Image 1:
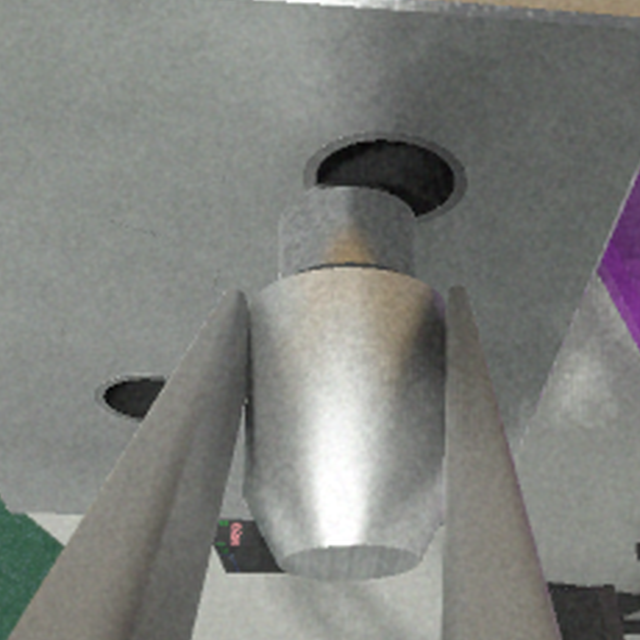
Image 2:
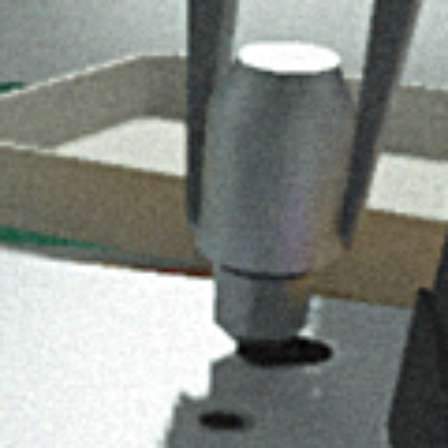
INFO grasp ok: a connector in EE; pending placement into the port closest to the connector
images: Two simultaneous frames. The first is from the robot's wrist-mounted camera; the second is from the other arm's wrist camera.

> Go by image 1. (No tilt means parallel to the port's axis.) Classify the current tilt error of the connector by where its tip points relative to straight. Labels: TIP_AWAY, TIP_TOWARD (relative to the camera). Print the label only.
TIP_TOWARD
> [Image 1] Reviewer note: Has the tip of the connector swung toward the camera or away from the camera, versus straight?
The tip has swung 3° toward the camera.
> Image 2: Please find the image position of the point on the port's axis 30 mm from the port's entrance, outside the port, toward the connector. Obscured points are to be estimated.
[301, 156]
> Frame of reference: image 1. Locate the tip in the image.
[348, 205]
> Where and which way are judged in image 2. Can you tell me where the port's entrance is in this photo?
[283, 350]
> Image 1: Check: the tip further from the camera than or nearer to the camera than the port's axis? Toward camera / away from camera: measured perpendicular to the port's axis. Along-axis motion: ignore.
Further
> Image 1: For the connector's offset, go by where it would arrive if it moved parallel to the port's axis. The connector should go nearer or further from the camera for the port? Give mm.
Nearer, 1.3 mm.
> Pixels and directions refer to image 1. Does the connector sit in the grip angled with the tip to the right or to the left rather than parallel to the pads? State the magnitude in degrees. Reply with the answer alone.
Left, 2°
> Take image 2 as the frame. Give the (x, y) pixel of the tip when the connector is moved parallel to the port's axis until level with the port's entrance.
[255, 349]
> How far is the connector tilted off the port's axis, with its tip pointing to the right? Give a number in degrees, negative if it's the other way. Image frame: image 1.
-2
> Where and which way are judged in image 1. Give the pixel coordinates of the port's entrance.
[385, 181]
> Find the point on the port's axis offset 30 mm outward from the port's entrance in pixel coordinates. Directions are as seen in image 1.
[379, 419]
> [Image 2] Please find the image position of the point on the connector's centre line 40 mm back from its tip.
[286, 69]
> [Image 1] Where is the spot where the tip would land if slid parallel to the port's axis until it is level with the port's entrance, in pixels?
[349, 186]
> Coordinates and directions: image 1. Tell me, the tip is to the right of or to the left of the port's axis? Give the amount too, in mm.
Left, 4.2 mm
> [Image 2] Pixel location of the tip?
[257, 334]
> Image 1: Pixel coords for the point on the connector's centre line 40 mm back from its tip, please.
[350, 545]
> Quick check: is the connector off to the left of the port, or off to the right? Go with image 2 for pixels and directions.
It's off to the left.
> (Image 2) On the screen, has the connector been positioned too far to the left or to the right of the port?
It has been positioned too far to the left.
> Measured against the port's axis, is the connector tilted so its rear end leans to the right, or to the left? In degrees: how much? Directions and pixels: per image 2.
Right, 2°
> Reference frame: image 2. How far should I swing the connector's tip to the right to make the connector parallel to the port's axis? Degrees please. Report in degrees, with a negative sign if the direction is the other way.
+2
